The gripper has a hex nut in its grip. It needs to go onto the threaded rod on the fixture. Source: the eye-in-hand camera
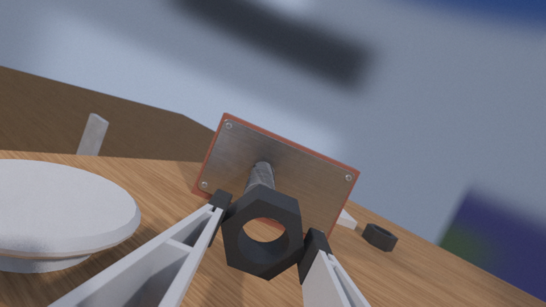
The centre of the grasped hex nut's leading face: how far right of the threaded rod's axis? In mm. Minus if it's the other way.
4

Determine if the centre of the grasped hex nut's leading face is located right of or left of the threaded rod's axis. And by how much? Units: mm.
Right, 4 mm

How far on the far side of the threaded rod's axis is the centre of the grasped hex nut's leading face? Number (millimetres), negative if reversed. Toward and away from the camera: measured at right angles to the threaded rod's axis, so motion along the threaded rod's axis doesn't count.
-1

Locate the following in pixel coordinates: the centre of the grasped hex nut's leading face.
(264, 221)

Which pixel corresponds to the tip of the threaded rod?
(258, 198)

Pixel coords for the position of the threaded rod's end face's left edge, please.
(243, 197)

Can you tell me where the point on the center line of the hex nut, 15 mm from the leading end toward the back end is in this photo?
(263, 238)

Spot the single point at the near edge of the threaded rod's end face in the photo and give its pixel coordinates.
(260, 183)

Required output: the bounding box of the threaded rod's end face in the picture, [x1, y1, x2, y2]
[243, 183, 274, 213]

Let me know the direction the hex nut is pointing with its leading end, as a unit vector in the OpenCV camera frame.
[0.00, -0.23, 0.97]

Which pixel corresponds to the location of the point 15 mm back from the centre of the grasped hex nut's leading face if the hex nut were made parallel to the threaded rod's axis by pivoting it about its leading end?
(263, 235)
